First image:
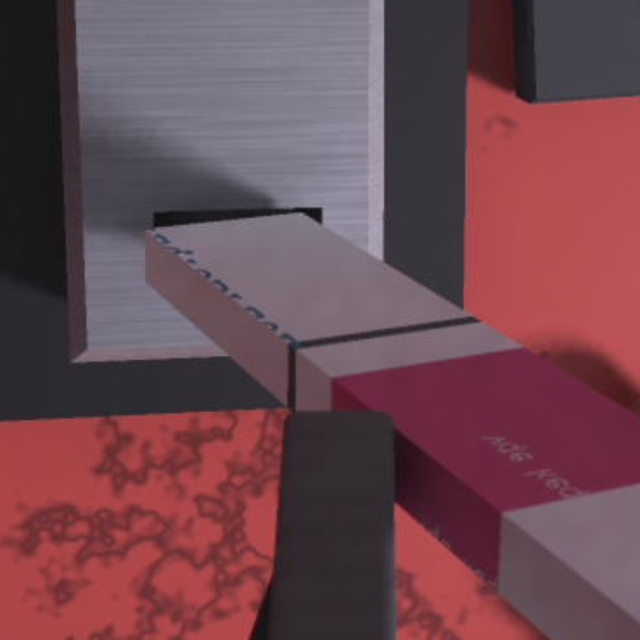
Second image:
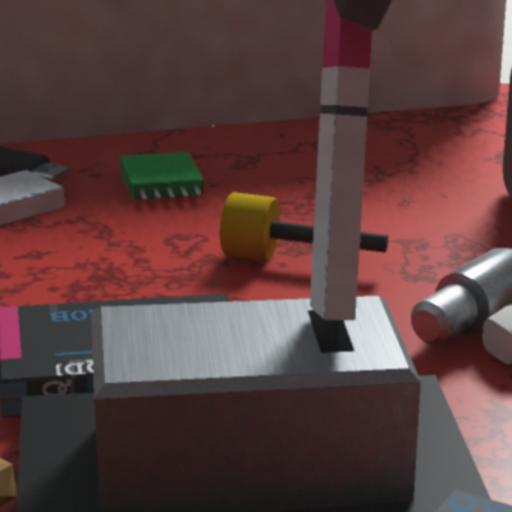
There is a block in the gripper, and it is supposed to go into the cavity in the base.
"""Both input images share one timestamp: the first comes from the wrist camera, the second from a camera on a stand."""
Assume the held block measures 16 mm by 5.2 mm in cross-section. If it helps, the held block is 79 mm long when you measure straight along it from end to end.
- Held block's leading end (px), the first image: [224, 246]
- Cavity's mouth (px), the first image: [238, 238]
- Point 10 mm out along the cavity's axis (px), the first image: [246, 260]
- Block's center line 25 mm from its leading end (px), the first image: [336, 327]
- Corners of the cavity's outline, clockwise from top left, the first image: [152, 211], [322, 207], [322, 264], [154, 270]
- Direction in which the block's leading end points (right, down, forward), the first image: [-0.45, -0.25, 0.85]
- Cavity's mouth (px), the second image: [330, 330]
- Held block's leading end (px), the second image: [331, 313]
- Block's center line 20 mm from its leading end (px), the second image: [338, 195]
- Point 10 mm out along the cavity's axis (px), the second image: [331, 277]
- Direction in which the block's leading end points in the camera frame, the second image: [-0.07, 0.99, 0.16]
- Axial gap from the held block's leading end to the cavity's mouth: 0.004 m
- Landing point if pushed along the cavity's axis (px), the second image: [331, 334]
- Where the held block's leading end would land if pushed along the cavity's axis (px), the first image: [222, 238]
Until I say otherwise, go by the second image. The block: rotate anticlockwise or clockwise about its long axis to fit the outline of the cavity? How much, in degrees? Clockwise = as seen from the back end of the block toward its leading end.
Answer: 0 degrees
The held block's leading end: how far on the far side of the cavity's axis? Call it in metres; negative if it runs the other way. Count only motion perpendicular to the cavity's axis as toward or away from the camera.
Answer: -0.002
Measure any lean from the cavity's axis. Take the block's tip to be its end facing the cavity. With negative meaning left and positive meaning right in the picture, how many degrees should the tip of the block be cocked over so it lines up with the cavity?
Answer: 2°
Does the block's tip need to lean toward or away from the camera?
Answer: It needs to lean away from the camera.
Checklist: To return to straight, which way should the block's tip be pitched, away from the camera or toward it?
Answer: The tip should be pitched 18° away from the camera.
